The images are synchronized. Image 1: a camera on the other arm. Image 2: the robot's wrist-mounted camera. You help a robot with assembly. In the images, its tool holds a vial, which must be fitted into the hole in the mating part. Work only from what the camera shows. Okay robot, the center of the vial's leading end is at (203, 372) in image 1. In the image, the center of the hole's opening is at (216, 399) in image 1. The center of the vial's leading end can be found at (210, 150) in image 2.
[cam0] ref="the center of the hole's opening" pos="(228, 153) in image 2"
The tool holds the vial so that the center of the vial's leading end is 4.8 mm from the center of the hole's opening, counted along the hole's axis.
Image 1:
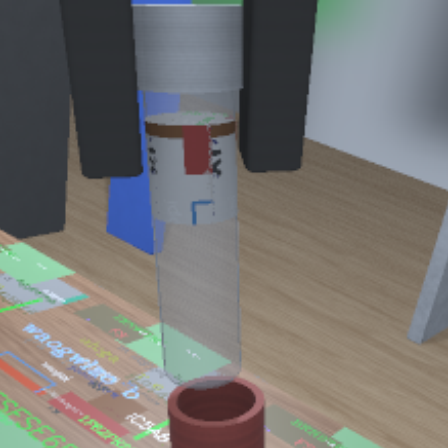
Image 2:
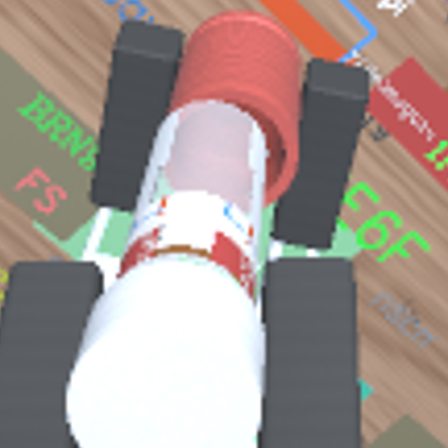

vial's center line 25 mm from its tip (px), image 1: (196, 246)
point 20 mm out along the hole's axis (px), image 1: (212, 304)
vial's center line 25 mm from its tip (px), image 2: (196, 230)
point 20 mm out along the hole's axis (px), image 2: (219, 220)
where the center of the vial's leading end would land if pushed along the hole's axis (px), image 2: (213, 136)
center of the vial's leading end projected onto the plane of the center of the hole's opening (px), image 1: (204, 393)
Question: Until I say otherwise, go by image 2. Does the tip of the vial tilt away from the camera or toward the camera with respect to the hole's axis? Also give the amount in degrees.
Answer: away, 2 degrees
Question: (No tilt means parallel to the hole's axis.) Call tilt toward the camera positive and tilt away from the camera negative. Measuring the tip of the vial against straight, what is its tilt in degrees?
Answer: -2°
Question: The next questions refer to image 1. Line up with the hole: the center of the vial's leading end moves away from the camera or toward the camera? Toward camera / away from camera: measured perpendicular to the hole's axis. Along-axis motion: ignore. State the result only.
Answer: toward
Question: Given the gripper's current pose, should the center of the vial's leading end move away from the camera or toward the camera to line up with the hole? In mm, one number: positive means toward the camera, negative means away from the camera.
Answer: 2
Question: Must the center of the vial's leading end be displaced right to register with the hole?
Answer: yes
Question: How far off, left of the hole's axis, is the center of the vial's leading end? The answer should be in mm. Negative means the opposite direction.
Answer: 2
